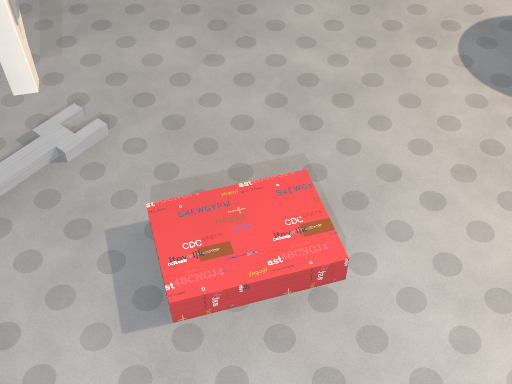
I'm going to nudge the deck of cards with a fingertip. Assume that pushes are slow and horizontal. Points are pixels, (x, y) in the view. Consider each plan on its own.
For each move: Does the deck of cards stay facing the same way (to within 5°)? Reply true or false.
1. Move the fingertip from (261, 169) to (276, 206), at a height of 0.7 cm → false
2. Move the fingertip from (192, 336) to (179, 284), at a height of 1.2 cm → false
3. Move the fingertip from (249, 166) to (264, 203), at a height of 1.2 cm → false
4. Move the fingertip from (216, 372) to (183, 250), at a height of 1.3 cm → false
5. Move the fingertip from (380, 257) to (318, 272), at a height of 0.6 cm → false
